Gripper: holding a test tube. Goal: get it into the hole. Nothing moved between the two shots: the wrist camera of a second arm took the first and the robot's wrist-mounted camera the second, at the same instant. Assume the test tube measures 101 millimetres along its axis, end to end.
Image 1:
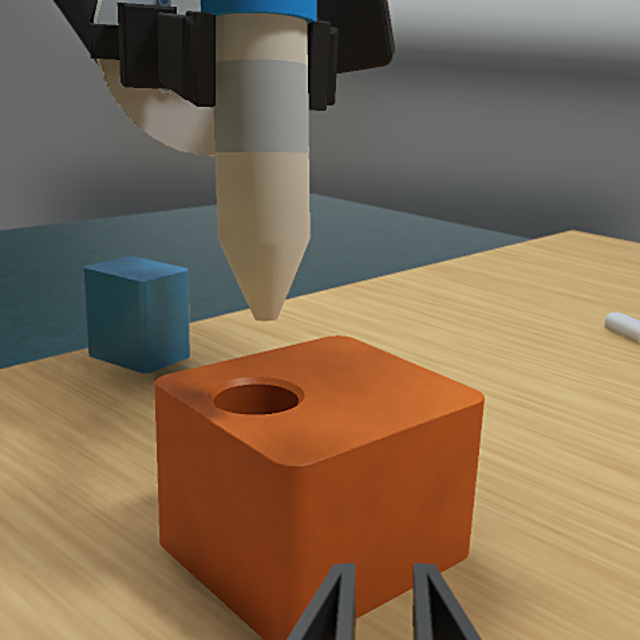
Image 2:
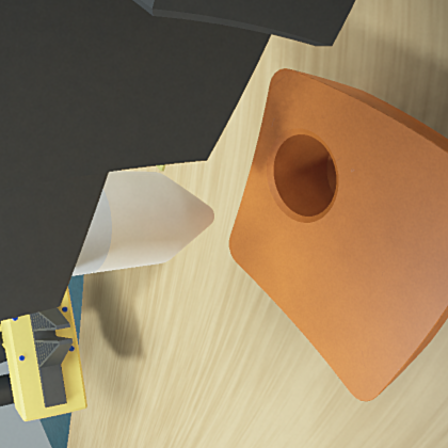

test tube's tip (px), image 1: [266, 319]
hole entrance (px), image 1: [256, 394]
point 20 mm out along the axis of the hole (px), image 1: [257, 339]
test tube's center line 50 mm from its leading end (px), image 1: [262, 153]
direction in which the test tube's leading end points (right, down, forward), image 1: [0.00, 0.98, 0.17]
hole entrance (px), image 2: [300, 175]
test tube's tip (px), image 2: [206, 215]
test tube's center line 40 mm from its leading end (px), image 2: [112, 220]
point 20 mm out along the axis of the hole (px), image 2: [267, 177]
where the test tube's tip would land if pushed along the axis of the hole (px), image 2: [268, 206]
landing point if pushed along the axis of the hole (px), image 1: [264, 420]
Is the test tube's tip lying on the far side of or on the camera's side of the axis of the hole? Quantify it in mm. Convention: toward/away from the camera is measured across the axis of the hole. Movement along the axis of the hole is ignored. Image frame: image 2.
far side, 18.2 mm
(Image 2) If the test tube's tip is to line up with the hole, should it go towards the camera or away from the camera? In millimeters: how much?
towards, 18.2 mm
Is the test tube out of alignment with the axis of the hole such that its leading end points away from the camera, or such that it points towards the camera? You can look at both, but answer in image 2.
away
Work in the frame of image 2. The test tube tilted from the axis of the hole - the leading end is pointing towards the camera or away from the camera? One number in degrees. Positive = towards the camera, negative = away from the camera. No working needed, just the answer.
-7
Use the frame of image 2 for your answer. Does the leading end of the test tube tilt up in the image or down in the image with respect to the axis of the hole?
down
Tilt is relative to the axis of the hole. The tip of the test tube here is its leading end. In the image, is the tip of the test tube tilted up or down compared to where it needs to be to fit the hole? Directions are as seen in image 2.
down
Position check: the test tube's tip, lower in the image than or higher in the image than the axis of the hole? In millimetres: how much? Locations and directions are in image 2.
lower, 9.9 mm
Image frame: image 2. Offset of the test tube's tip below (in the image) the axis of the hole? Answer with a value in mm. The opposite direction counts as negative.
9.9
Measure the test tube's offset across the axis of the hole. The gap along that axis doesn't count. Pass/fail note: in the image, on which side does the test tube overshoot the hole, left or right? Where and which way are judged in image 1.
Right
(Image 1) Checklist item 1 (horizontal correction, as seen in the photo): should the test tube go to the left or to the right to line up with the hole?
Left
